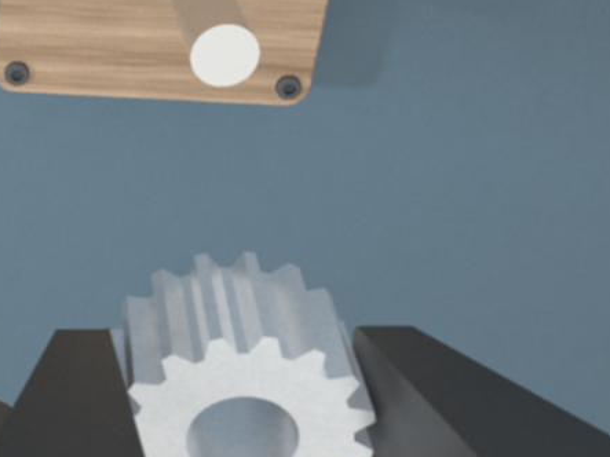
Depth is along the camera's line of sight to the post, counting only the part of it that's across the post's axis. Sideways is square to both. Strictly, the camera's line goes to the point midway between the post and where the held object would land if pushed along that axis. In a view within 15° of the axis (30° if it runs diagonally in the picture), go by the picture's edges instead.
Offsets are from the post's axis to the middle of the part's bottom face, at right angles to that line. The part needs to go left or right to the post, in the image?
Right
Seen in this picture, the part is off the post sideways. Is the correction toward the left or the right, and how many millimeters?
Toward the right, 14 mm
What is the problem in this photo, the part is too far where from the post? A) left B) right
A
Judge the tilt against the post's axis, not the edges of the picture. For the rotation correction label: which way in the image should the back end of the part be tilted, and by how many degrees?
Right, 2.2°
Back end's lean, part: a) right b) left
b
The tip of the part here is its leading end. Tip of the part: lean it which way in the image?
Left
